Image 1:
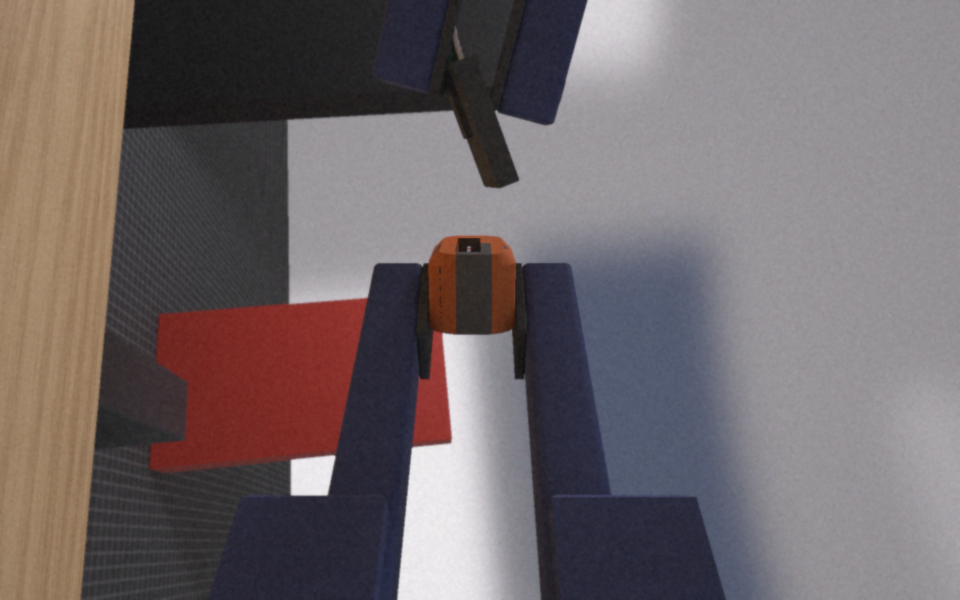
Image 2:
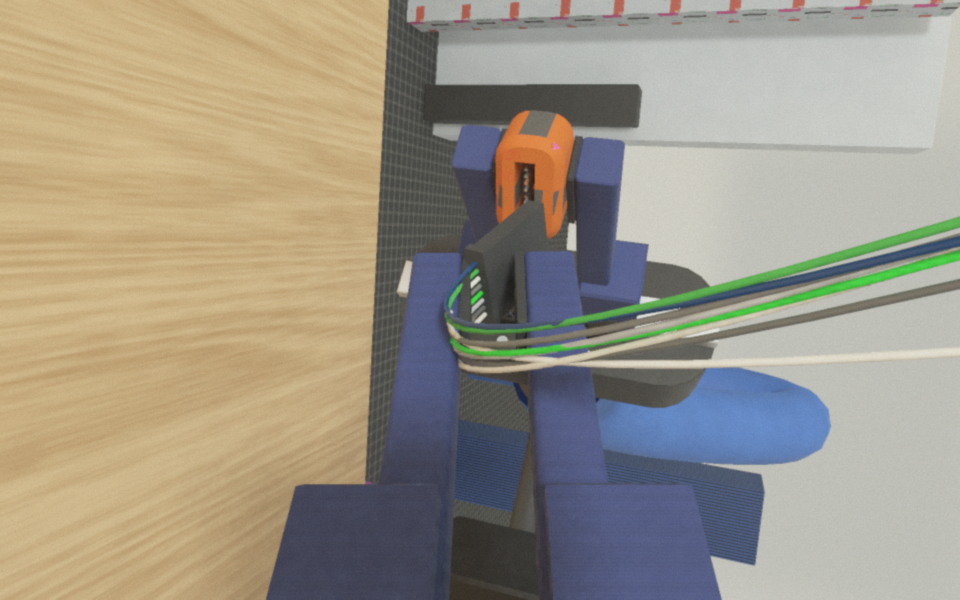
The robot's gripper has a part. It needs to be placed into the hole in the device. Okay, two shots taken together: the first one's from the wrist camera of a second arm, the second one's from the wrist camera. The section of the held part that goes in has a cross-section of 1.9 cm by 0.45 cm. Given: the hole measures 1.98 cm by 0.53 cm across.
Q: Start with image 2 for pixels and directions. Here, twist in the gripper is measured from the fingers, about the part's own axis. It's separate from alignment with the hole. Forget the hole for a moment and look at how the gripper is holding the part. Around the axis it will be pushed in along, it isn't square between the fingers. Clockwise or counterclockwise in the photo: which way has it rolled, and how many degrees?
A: counterclockwise, 9 degrees
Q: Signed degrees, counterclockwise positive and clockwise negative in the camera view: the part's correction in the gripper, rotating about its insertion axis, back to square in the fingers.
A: -9°
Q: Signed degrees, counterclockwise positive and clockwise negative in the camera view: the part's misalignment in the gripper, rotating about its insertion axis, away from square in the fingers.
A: 9°
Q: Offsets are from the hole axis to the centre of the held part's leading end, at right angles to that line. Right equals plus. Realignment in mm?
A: -7 mm
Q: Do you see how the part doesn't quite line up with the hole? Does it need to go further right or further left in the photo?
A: It needs to go further left.
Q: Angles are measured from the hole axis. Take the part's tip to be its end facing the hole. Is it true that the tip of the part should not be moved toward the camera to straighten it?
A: Yes
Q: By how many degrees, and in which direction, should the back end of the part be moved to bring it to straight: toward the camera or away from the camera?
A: 6°, toward the camera
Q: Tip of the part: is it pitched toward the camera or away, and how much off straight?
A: Toward, 6°
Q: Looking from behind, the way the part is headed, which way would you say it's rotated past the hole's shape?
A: Counterclockwise.
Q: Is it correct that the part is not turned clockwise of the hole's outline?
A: Yes
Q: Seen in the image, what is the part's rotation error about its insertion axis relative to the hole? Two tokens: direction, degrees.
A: anticlockwise 9
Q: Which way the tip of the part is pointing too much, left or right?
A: It points too much to the right.
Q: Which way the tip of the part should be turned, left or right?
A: It should be turned to the left.
